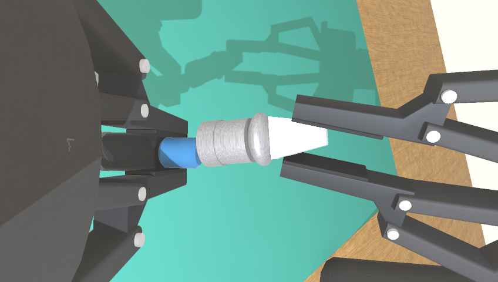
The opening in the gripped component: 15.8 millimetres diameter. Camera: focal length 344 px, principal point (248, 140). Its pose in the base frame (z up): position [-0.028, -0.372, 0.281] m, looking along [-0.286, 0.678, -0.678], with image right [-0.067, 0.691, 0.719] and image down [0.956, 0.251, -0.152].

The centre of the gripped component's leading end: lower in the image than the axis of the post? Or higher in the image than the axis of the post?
Higher
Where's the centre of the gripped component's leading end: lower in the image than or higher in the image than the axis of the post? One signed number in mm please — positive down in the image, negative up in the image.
-4.2
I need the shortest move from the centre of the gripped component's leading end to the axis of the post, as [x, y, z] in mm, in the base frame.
[3.5, 2.7, -1.8]
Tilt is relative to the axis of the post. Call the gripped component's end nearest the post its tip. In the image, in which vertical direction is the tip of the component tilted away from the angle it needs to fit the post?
Down
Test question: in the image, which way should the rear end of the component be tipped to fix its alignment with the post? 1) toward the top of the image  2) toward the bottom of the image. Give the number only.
2
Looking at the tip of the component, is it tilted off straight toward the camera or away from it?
Away
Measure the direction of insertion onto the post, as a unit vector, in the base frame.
[0.00, -0.55, -0.84]
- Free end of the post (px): (199, 153)
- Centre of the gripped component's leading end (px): (206, 144)
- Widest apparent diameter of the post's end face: 24 px
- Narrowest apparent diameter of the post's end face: 8 px
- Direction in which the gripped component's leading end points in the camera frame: [-0.93, 0.08, 0.35]
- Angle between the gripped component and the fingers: 22°
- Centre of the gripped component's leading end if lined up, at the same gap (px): (208, 153)
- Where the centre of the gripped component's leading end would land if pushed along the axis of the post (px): (198, 144)
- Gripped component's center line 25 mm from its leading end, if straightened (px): (260, 144)
